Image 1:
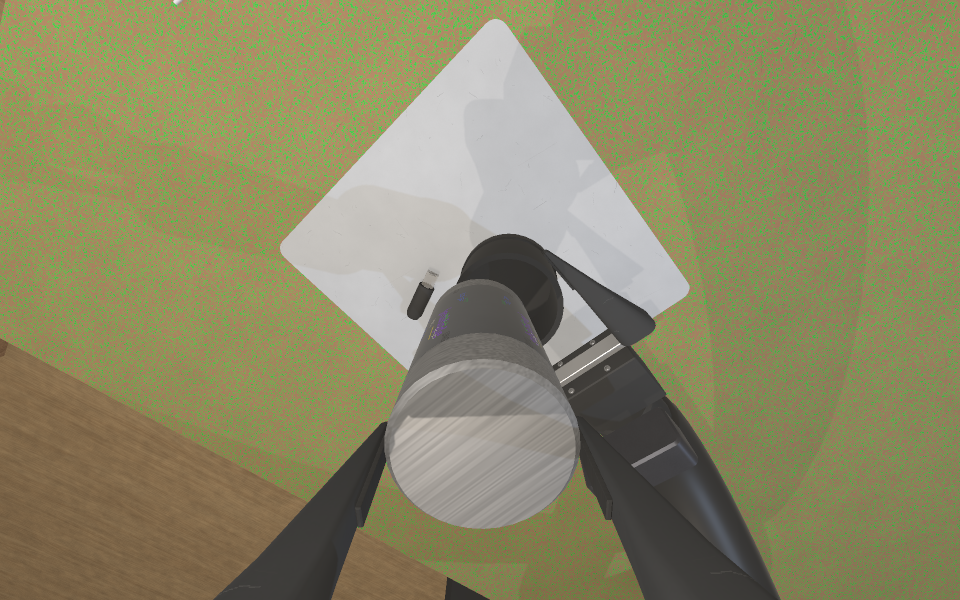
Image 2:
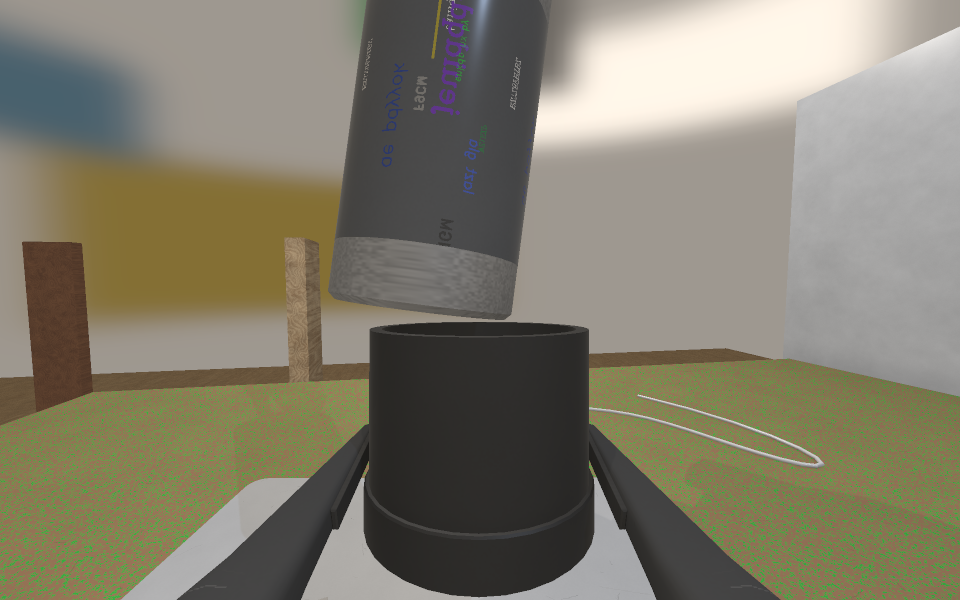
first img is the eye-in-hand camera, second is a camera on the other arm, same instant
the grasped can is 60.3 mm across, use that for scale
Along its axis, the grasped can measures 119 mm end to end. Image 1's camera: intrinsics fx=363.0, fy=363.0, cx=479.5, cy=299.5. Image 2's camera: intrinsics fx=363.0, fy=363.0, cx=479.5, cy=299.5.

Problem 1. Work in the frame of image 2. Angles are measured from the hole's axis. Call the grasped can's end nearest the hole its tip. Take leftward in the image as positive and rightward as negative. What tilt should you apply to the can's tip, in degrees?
-7°

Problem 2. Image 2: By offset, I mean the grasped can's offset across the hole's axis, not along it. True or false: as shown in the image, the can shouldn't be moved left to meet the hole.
True

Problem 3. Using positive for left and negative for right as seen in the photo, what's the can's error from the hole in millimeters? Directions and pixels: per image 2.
+19 mm

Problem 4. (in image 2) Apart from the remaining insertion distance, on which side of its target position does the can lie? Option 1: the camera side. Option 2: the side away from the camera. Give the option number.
2

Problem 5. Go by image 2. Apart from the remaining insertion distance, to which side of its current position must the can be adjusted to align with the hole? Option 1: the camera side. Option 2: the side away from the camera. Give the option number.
1
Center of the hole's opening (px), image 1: (506, 307)
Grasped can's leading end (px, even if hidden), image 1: (479, 325)
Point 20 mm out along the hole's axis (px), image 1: (506, 320)
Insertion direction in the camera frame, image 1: [0.09, -0.34, 0.94]
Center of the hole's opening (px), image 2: (479, 327)
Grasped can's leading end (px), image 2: (422, 308)
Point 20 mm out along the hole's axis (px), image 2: (479, 266)
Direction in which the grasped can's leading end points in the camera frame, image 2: [-0.13, 0.99, -0.01]
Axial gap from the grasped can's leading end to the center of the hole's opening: 6 mm
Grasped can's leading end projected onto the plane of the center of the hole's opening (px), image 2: (422, 326)
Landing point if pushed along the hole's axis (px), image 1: (480, 322)
